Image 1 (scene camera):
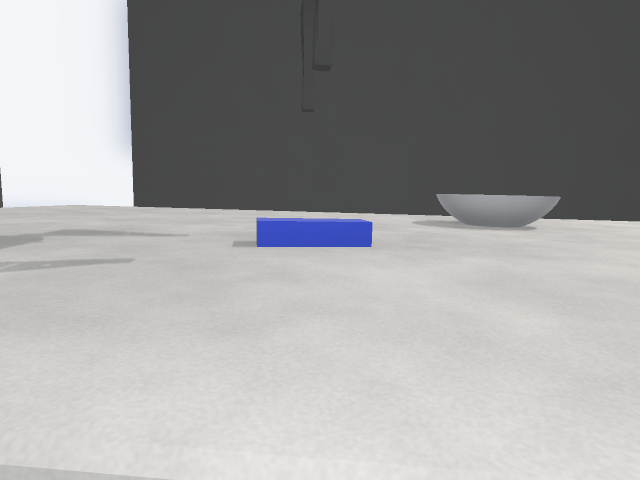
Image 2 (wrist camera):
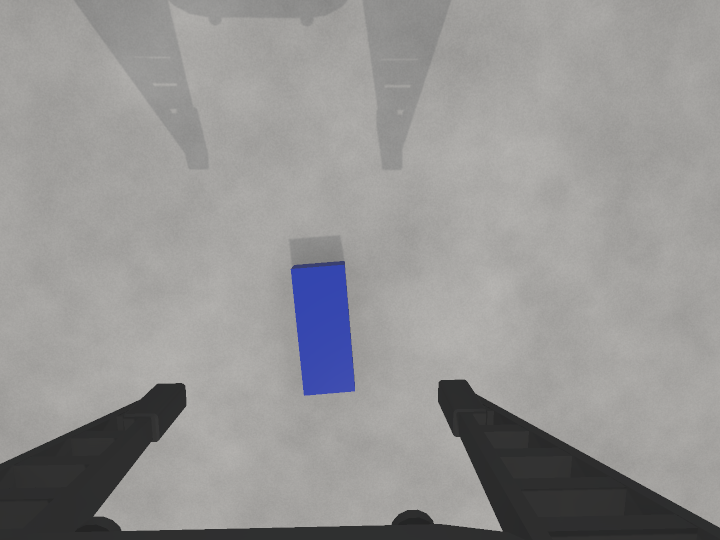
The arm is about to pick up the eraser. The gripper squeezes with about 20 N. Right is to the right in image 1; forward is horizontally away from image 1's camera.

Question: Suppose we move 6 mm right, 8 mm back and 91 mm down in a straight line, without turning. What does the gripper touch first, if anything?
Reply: The table
